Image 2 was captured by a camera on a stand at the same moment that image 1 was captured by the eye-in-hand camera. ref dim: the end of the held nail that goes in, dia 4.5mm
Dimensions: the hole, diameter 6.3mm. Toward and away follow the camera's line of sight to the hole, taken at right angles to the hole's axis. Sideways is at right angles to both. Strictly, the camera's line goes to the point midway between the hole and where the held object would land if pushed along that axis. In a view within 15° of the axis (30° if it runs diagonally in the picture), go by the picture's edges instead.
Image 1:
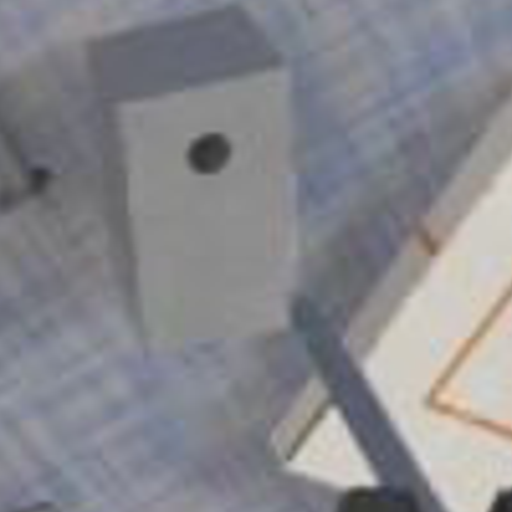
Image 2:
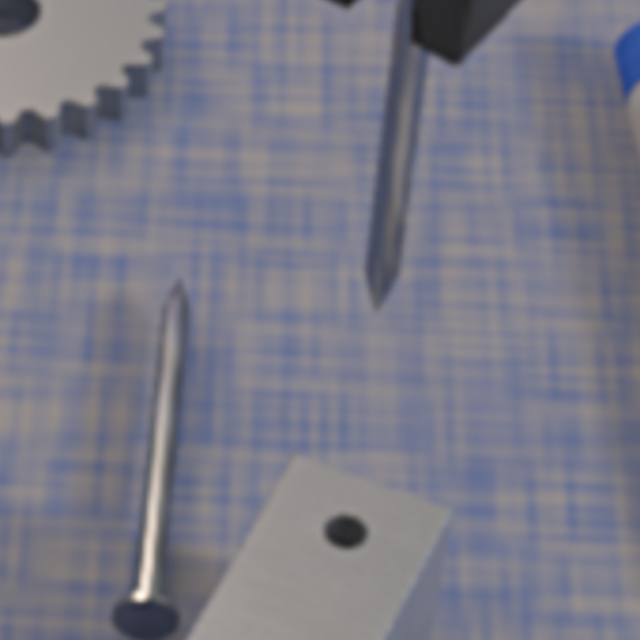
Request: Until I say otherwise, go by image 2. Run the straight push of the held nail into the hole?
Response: Yes. It's lined up and straight, so guide it straight in.
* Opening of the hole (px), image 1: (209, 154)
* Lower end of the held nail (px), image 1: (292, 291)
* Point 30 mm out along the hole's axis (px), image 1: (264, 248)
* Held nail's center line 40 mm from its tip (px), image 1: (398, 472)
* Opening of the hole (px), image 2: (345, 531)
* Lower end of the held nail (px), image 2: (376, 309)
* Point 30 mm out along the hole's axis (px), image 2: (365, 382)
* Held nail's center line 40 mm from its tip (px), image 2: (408, 63)
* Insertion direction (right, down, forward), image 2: [0.02, 0.60, 0.80]
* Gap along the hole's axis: 42.8 mm
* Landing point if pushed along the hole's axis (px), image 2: (348, 529)
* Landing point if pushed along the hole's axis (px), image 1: (210, 150)
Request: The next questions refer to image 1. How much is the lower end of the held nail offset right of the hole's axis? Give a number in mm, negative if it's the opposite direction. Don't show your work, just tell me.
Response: 0.3
